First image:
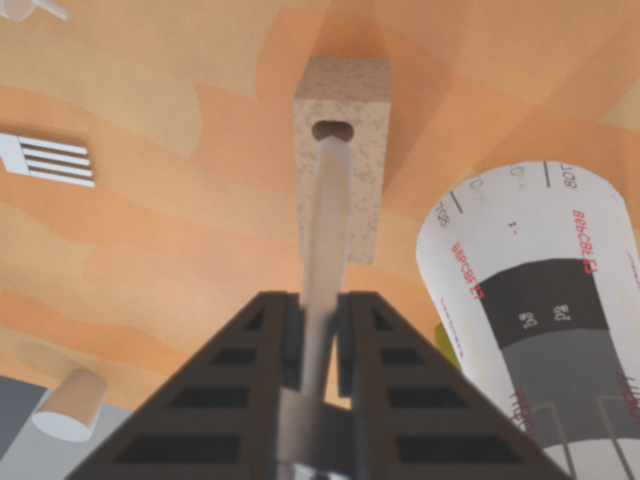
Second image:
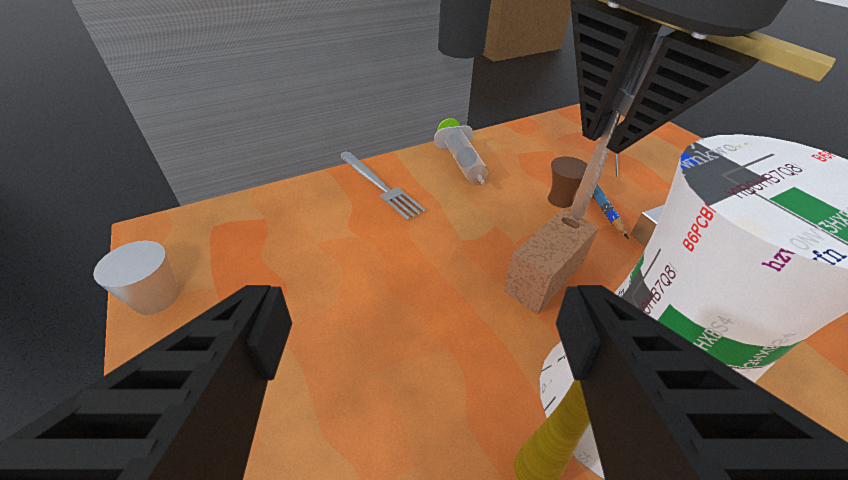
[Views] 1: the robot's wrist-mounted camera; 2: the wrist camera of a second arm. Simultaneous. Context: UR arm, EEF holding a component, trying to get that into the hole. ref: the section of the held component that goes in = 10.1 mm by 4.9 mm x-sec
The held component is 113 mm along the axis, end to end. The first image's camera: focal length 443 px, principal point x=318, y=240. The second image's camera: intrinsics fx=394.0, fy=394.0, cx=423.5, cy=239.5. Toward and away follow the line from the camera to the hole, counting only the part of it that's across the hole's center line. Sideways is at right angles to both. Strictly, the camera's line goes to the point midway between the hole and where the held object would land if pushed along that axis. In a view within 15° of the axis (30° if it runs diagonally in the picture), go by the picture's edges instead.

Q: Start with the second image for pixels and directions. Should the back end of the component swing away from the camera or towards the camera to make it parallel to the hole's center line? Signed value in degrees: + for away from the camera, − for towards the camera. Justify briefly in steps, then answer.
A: If it were straight, the component would be seen about 53° from end-on
It's seen about 49° from end-on
Its back end leans 53 - 49 = 4° towards the camera, so its leading end points away from the camera
Answer: +4

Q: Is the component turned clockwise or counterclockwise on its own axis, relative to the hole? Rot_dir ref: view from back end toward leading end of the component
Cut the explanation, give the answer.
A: Clockwise

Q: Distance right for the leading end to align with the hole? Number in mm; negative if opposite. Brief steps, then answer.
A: Leading end at x=575, y=217, hole at x=570, y=222
Gap along the axis ≈ 6.1 mm
Pushed straight in, it lands at x=572, y=224
Its miss has a component of 2.5 px right
Scale that way ≈ 1.62 px/mm
Offset = 2.5 / 1.62 = 1.5 mm
Answer: -1.5

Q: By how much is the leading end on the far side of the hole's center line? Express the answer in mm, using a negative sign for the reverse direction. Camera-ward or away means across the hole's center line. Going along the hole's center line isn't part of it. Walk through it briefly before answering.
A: The second image: leading end at x=575, y=217, hole at x=570, y=222
The first image: leading end at x=336, y=143, hole at x=332, y=132
Let g be the gap along the axis, d the offset away from the second image's camera, and s the offset to the right in the second image
s ≈ 1.5 mm
In the second image it looks 4.4 mm out along the axis: 0.79 g + 0.62 d = 4.4
In the first image it looks 2.7 mm out along the axis: 0.45 g - 0.81 d - 0.38 s = 2.7
Solving: g = 6.1 mm, d = -0.7 mm
Answer: -0.7

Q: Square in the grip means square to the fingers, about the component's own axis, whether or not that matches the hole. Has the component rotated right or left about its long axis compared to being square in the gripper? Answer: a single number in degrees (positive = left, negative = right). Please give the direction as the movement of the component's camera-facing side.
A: +26
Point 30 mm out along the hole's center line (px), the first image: x=321, y=190
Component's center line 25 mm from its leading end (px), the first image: x=330, y=199
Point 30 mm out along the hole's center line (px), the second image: x=584, y=185
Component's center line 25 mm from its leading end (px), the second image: x=587, y=186
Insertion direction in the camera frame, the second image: [-0.02, 0.72, 0.70]
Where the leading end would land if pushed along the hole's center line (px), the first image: x=338, y=133
